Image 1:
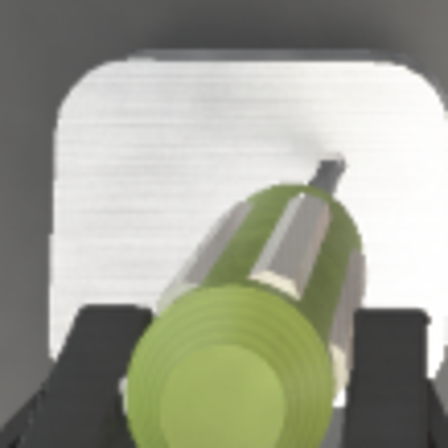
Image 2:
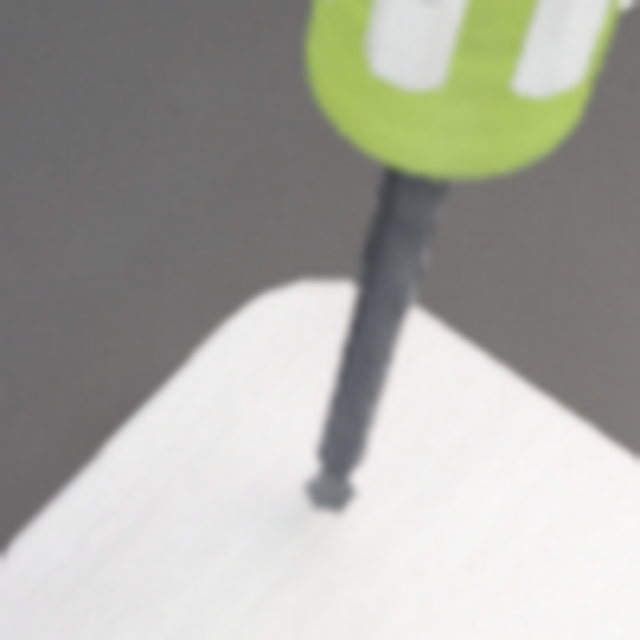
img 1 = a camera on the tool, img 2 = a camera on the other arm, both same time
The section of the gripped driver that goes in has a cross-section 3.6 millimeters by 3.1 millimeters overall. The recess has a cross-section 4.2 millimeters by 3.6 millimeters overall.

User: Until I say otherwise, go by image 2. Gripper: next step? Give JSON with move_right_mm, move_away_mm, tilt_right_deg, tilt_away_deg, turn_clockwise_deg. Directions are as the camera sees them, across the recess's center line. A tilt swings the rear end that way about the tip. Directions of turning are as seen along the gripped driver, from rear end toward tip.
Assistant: {"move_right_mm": 0.0, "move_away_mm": 0.1, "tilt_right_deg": 0, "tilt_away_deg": 0, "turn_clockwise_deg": 0}
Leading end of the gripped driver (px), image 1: [329, 171]
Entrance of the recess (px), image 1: [333, 165]
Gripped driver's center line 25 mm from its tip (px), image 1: [309, 215]
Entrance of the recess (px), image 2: [330, 490]
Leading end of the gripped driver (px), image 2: [338, 460]
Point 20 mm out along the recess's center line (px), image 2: [372, 339]
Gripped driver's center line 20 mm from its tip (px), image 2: [382, 301]
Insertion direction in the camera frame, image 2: [0.00, 0.44, 0.90]
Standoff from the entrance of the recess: 0.0045 m
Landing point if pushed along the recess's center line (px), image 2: [330, 491]
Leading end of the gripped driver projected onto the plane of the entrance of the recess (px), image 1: [332, 165]
